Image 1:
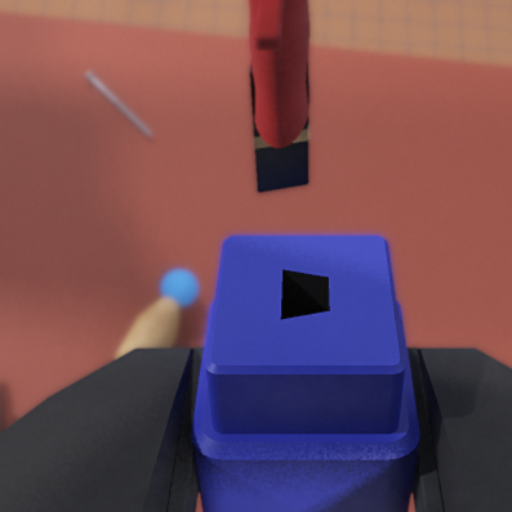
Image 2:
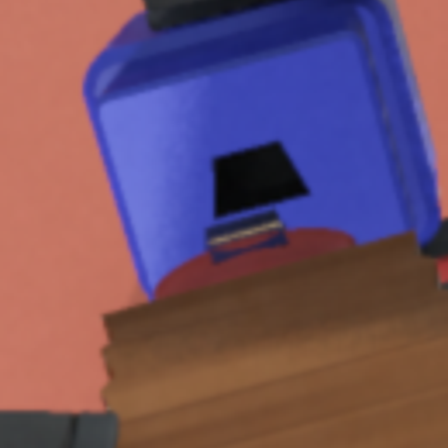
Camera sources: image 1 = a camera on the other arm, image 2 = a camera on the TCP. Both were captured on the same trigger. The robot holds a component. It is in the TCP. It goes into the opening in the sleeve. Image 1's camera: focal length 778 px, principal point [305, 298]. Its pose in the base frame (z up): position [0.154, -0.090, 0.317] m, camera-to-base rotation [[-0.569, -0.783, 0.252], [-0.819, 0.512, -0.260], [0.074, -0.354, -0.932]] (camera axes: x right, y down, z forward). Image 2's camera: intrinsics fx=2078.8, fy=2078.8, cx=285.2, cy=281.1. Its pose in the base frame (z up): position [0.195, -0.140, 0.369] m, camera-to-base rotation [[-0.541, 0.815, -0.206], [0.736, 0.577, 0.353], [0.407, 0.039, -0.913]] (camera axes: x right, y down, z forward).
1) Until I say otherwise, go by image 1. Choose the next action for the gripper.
Swing the component's tail end 8 deg away from the viewer, pivoting on its tip. Shift the component 1.3 mm to the right. Then slide it straight in.
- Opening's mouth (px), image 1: [305, 293]
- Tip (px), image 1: [284, 167]
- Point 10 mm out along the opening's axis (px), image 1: [305, 169]
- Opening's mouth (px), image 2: [254, 178]
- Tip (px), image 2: [248, 246]
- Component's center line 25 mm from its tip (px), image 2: [290, 389]
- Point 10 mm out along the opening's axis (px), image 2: [241, 221]
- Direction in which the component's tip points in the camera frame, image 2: [-0.08, -0.23, 0.97]
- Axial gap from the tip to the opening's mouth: 10.1 mm
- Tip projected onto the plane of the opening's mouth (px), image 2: [260, 200]
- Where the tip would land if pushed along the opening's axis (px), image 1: [287, 293]

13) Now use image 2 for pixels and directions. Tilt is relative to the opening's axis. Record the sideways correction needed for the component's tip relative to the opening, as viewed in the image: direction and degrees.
Right, 8°

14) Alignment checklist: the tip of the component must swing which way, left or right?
right
